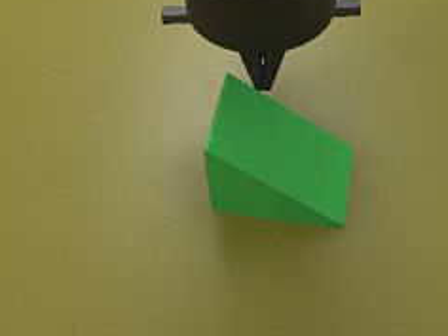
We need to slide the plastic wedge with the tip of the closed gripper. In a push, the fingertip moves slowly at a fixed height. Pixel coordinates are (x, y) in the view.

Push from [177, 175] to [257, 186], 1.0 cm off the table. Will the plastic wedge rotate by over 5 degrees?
Yes
